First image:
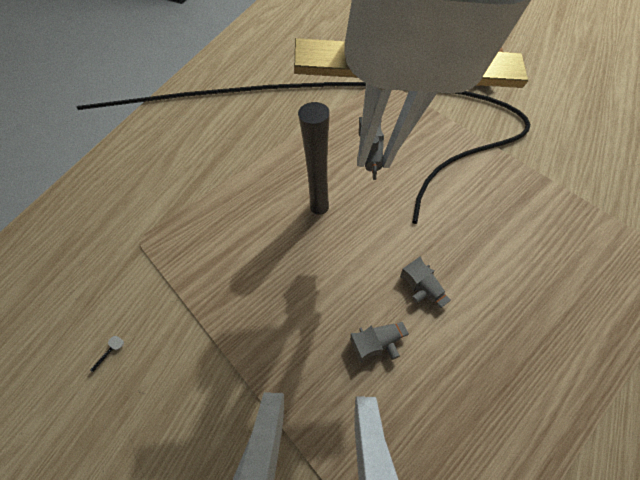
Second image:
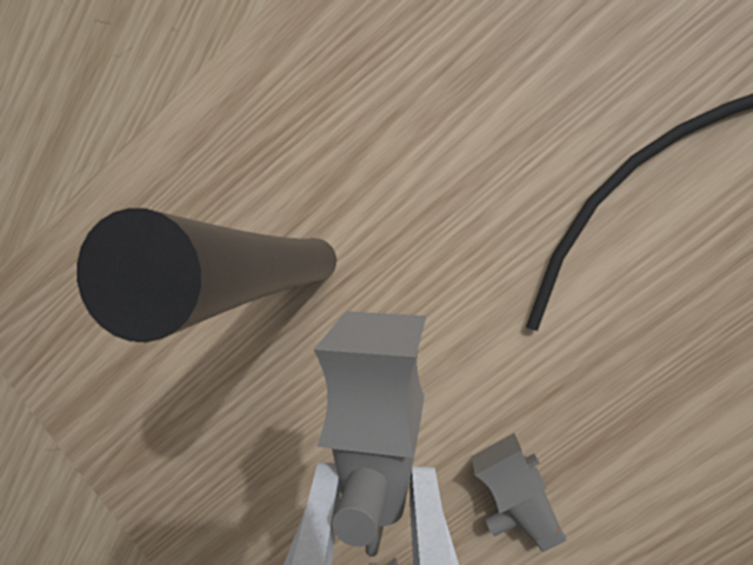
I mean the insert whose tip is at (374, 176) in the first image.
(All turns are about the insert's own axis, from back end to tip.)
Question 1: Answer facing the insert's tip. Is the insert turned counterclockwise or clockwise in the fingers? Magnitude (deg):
Counterclockwise, 9 degrees
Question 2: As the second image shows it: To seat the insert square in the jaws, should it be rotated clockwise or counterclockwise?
Counterclockwise
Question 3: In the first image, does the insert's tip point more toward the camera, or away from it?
Toward
